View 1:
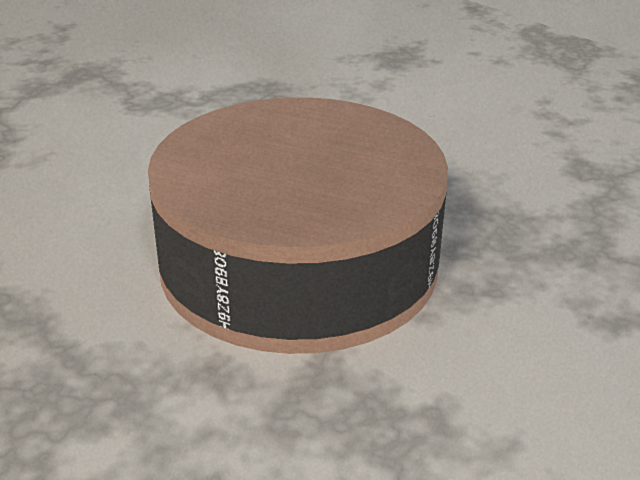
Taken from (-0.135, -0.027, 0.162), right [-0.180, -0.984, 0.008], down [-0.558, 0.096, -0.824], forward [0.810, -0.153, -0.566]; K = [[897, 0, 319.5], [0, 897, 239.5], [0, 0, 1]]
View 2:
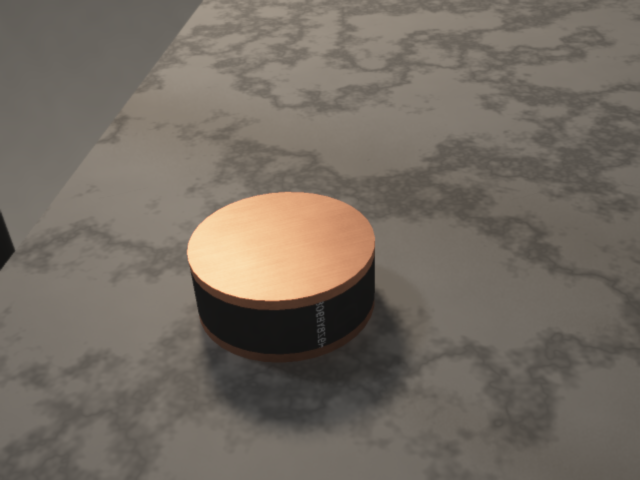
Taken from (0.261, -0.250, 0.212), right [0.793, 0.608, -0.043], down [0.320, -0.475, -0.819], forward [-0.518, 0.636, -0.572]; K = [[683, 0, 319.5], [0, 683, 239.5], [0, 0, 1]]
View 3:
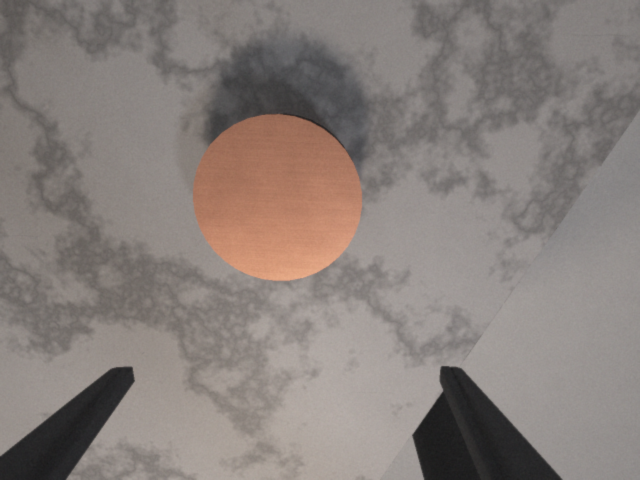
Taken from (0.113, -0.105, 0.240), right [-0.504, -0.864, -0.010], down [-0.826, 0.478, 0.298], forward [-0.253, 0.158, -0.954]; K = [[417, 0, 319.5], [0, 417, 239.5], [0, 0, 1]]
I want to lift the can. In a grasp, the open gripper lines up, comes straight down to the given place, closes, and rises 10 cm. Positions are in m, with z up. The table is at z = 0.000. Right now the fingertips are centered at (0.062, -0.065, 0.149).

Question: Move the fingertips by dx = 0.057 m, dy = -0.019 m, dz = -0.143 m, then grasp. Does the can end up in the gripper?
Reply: No

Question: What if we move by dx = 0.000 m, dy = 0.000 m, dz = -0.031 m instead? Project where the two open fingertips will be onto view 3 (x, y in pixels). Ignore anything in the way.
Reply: (175, 315) and (414, 315)

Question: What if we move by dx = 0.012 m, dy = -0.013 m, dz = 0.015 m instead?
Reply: (117, 344) and (490, 344)
